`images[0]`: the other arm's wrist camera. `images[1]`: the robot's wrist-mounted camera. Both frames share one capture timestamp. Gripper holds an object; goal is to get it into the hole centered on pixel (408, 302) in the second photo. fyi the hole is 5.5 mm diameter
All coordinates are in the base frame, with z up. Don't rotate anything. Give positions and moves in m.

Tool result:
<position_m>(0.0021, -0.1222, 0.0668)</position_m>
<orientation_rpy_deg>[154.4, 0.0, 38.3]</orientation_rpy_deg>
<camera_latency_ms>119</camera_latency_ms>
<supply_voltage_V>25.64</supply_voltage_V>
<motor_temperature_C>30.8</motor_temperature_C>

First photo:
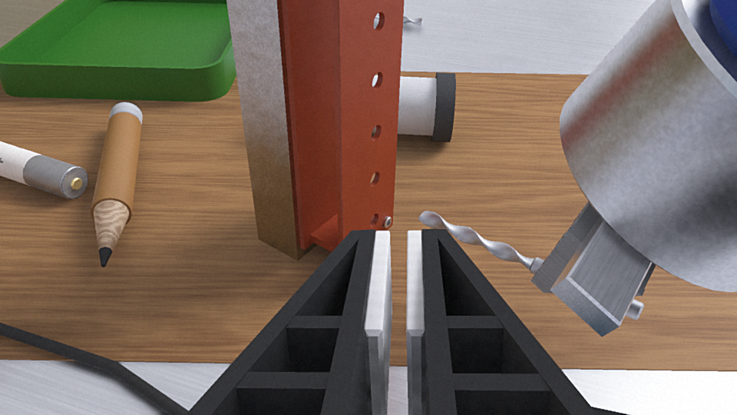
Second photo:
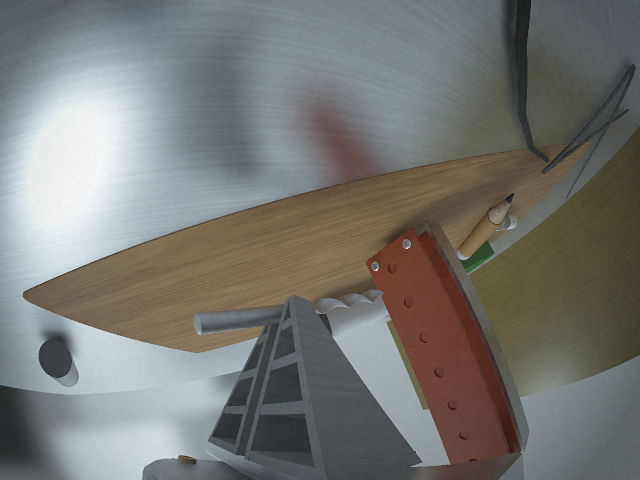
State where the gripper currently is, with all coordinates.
(0.0021, -0.1222, 0.0668)
